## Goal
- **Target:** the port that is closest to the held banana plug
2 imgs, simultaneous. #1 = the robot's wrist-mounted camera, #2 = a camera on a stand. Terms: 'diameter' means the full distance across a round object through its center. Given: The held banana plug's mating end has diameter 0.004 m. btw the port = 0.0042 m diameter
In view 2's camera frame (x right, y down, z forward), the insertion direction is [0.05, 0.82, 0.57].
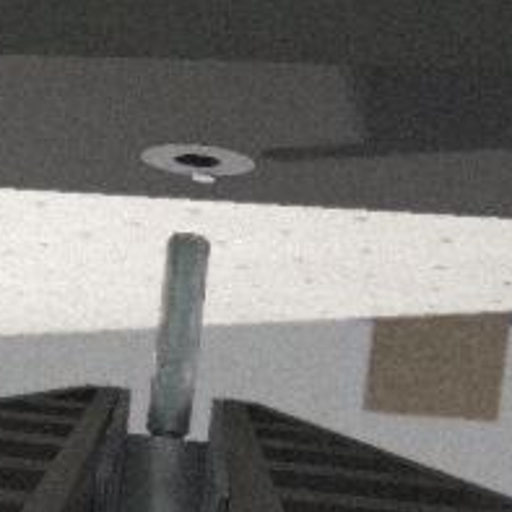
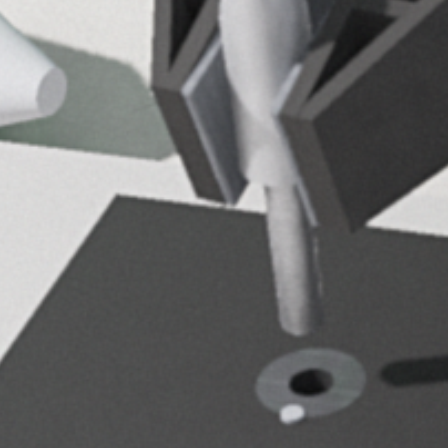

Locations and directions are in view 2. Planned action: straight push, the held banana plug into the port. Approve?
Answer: Yes. It's lined up and straight, so guide it straight in.
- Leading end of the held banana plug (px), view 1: x=189, y=235
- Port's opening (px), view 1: x=197, y=160
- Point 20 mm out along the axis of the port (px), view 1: x=172, y=386
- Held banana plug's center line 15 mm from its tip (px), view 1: x=170, y=403
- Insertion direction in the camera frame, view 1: [0.11, -0.99, -0.05]
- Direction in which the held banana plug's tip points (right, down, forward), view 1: [0.11, -0.99, -0.05]
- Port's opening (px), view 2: x=311, y=382
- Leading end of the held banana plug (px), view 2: x=303, y=326
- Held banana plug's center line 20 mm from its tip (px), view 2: x=280, y=142
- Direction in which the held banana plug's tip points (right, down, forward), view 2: [0.05, 0.82, 0.57]
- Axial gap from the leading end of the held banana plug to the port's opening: 6.6 mm
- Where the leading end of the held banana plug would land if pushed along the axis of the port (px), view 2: x=311, y=383
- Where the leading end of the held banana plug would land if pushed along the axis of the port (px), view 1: x=197, y=160
